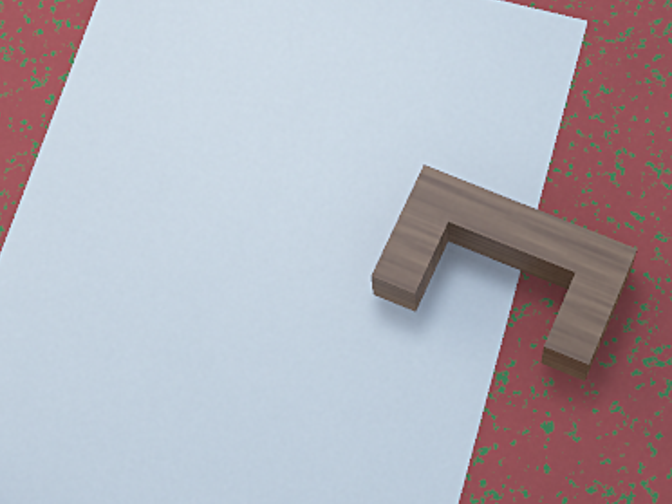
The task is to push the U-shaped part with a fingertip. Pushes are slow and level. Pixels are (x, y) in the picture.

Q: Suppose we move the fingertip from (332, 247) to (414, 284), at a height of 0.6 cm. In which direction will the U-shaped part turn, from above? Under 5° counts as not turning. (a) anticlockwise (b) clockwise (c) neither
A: a

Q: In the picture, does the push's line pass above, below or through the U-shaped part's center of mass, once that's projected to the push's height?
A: Below it

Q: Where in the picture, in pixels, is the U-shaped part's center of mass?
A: (509, 259)

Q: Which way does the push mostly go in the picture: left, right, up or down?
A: right
